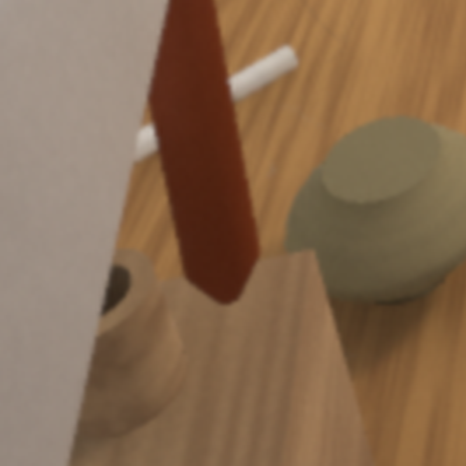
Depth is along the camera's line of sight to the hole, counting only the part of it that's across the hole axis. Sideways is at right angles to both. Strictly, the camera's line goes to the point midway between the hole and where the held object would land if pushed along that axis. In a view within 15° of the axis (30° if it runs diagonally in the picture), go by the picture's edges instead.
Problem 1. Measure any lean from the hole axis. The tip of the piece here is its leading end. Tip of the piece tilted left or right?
Left
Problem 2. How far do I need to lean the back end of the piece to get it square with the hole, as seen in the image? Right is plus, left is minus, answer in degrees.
-6°
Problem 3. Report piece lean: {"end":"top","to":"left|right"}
{"end":"top","to":"right"}
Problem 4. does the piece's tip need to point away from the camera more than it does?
yes
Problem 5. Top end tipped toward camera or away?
away
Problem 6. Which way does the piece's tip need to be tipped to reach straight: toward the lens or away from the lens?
Away from the lens, by 7°.
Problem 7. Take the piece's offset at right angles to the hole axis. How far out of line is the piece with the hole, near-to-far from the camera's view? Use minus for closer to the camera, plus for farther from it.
-10.9 mm
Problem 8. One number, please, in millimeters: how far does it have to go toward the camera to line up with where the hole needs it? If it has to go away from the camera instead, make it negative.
-10.9 mm
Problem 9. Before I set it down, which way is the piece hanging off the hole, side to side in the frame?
Right
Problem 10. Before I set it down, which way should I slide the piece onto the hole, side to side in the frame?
Left
